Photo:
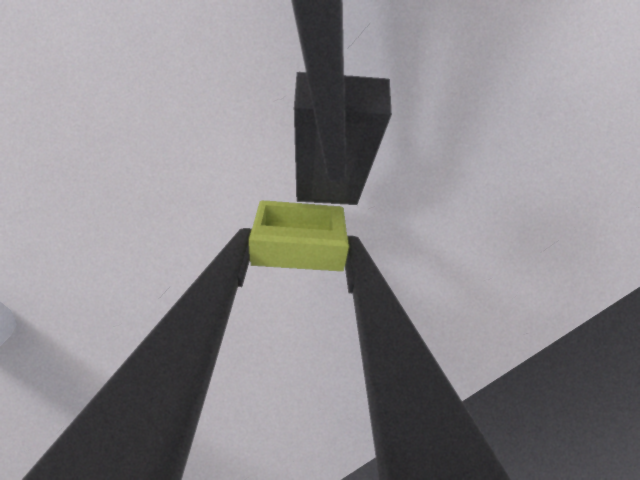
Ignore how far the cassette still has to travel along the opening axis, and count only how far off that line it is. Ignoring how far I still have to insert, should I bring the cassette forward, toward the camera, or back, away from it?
I should bring it forward.
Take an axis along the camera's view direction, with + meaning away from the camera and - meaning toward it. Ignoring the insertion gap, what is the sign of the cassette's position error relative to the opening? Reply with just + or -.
+
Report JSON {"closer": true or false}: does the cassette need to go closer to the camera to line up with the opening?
{"closer": true}
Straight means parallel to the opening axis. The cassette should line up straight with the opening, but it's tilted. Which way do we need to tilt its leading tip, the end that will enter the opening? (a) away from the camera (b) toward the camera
b
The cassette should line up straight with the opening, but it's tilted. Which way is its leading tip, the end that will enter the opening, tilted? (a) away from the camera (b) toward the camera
a
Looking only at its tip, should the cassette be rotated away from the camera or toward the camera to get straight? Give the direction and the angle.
Toward the camera, 31°
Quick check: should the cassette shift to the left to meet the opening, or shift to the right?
It should shift to the left.
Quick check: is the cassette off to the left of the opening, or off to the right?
It's off to the right.
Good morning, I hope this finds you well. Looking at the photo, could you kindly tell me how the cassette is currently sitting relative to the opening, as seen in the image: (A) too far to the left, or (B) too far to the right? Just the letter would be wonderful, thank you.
B
